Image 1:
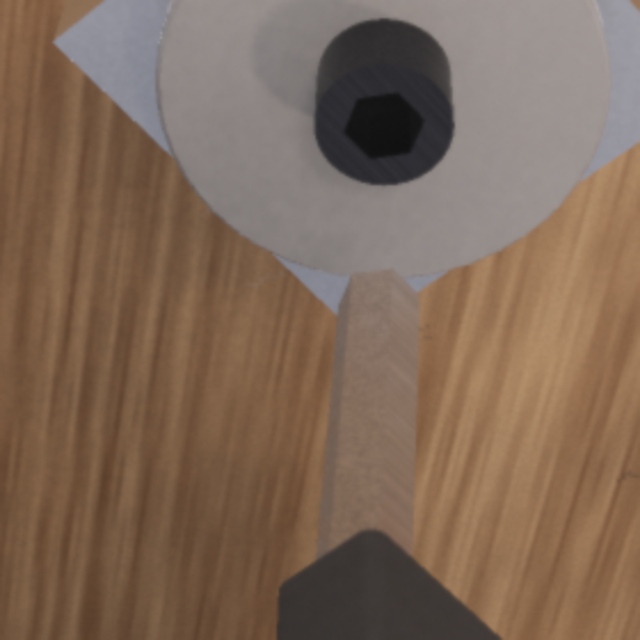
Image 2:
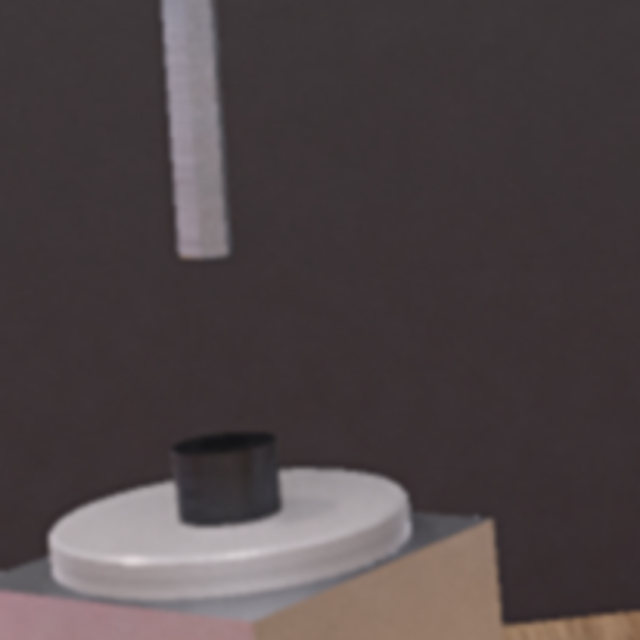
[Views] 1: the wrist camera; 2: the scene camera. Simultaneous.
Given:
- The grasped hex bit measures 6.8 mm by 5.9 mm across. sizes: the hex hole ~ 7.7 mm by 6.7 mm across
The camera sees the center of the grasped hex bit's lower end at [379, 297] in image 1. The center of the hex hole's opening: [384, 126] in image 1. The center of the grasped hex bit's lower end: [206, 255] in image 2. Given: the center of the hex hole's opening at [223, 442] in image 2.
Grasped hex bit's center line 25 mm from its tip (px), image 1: [366, 512]
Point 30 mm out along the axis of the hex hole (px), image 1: [384, 321]
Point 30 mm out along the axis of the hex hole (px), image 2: [200, 204]
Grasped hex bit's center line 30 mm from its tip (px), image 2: [190, 14]
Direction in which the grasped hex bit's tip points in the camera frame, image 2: [0.05, 0.99, 0.10]
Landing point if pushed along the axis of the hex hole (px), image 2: [224, 438]
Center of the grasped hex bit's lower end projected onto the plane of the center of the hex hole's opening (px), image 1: [379, 149]

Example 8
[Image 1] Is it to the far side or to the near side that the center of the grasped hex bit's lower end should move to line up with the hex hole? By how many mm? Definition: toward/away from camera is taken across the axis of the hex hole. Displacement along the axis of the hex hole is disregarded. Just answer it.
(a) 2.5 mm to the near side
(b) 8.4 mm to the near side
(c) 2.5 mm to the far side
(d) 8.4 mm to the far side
a

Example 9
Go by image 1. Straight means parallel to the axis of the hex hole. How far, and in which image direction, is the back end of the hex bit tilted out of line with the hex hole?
2° to the left

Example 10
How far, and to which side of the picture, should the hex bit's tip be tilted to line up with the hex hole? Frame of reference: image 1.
2° to the left
